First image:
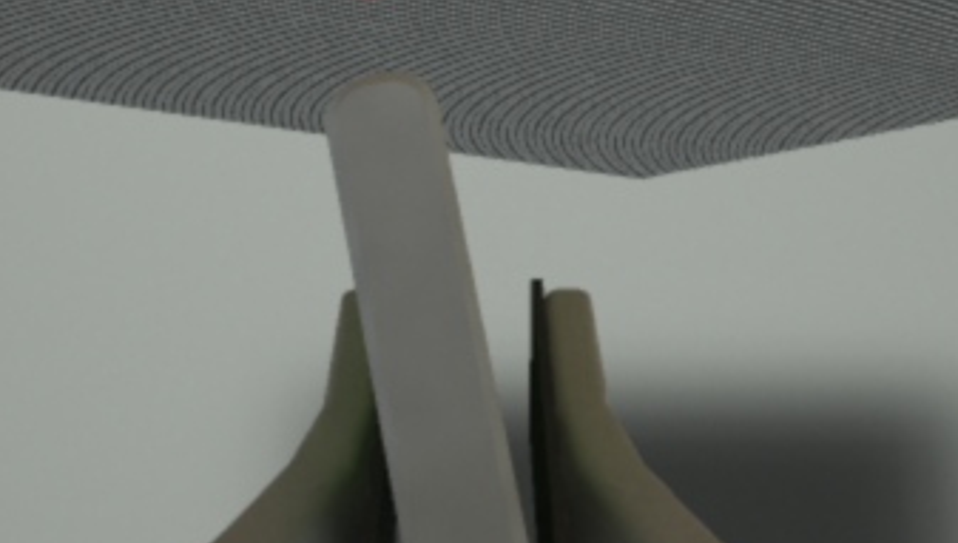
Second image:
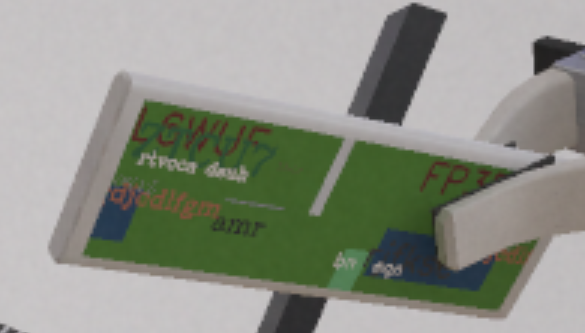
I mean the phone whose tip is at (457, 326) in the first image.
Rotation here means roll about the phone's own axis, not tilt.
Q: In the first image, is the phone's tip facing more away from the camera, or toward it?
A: away

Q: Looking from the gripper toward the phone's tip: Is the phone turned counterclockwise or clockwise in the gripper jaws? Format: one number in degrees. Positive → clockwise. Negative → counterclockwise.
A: -12

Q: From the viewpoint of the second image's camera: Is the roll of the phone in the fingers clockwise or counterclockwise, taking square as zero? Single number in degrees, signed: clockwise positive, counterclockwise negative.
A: 12

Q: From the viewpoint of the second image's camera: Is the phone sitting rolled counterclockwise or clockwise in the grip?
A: clockwise

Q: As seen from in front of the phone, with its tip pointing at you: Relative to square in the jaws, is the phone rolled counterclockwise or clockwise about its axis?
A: clockwise
